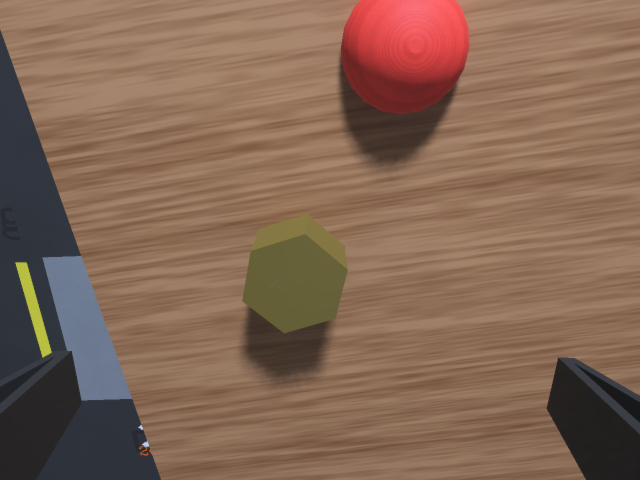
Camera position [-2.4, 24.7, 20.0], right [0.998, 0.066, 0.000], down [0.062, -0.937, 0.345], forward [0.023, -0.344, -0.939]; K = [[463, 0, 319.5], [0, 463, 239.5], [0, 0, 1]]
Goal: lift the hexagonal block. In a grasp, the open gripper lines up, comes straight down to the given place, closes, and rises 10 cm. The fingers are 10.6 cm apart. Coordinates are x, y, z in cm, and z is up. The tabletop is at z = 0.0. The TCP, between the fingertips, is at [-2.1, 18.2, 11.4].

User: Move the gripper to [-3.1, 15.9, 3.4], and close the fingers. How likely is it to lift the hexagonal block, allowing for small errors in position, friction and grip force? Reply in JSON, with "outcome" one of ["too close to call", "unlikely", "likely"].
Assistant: {"outcome": "unlikely"}

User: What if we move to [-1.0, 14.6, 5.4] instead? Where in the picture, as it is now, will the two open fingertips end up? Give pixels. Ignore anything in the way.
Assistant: [196, 357] and [481, 361]

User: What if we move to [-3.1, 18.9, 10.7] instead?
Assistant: [44, 327] and [503, 333]
